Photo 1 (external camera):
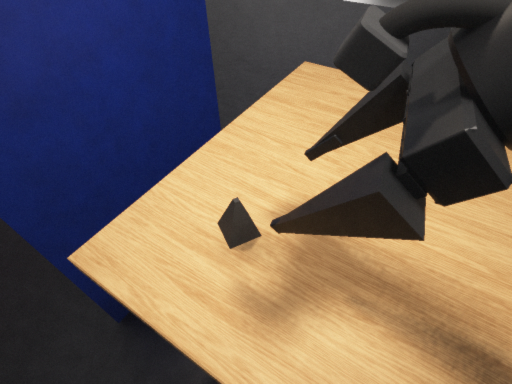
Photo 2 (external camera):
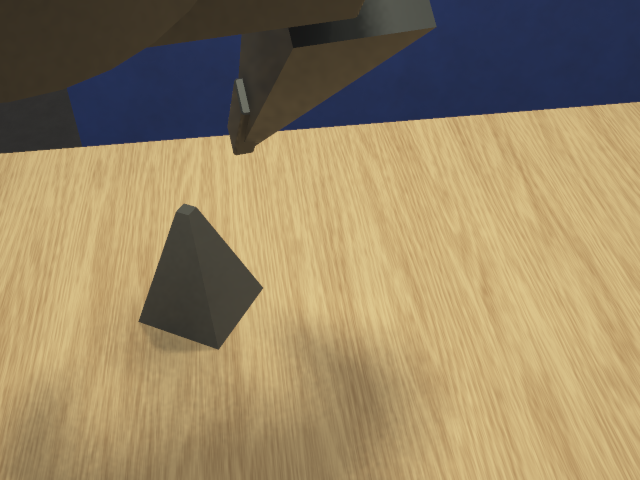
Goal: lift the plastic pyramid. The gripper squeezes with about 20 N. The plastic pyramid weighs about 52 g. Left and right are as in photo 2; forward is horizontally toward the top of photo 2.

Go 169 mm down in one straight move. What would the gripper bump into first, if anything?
The table
